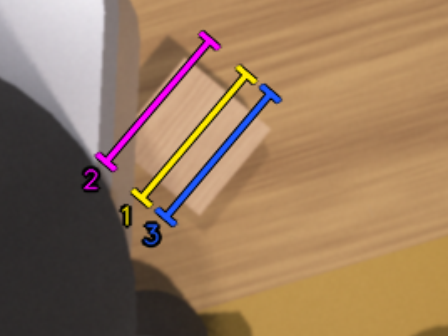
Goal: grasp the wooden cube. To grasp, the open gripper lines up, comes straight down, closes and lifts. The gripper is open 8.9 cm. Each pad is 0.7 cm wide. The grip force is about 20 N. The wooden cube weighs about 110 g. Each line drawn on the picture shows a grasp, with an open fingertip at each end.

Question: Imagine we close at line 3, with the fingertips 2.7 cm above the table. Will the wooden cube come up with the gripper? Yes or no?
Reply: Yes
